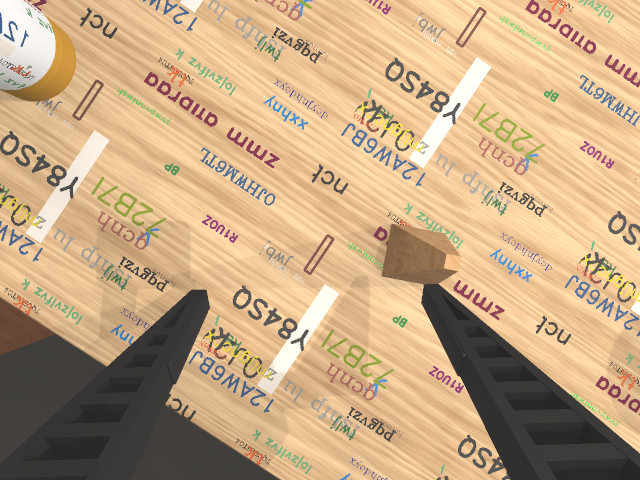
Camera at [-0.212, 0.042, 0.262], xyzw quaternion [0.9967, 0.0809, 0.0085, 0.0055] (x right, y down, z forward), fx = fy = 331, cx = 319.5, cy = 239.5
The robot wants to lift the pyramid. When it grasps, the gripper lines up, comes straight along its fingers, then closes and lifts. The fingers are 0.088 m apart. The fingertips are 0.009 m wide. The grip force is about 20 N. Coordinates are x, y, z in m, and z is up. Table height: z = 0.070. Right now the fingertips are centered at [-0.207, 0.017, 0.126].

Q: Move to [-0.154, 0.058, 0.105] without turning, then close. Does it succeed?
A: No.

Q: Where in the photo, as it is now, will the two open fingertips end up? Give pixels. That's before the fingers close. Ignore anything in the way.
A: [348, 223] and [532, 219]

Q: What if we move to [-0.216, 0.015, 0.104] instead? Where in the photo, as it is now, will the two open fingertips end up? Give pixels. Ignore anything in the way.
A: [203, 291] and [388, 287]

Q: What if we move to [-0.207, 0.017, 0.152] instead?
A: [183, 313] and [447, 307]

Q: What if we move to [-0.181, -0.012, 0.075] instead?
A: [275, 340] and [430, 336]

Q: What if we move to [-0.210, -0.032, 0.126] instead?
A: [182, 414] and [395, 408]
